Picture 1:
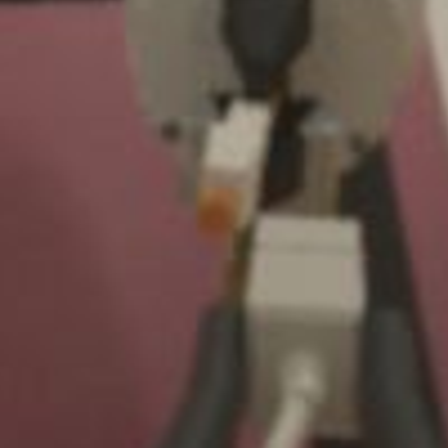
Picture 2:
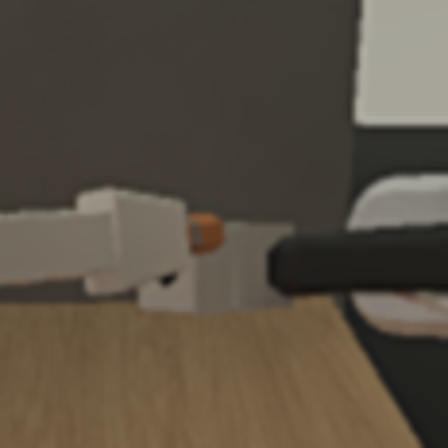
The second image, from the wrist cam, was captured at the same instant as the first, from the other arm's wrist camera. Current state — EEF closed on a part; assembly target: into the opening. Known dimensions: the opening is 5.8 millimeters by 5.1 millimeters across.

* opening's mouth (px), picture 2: (165,267)
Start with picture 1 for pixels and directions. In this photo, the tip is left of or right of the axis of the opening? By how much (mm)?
12.8 mm left
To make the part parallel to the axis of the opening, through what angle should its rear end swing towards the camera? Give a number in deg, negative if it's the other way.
3
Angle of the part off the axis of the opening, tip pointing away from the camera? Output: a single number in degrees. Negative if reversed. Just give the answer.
-3
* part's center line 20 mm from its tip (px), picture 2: (100,242)
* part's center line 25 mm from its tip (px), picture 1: (235,162)
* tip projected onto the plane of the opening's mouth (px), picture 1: (211,226)
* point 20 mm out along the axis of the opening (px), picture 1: (308,207)
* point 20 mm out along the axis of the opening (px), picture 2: (59,269)
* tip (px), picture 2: (213,233)
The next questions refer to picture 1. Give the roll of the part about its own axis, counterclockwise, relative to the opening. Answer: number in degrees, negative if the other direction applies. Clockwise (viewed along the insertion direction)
5
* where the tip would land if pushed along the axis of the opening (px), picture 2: (223,233)
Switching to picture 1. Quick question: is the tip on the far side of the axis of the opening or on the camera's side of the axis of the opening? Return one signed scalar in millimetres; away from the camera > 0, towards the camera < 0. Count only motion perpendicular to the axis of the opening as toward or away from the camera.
-3.8
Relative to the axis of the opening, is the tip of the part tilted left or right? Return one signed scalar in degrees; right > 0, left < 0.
-3
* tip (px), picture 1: (213,220)
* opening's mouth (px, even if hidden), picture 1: (306,271)
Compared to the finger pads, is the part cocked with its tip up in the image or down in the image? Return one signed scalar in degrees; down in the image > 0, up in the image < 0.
-4
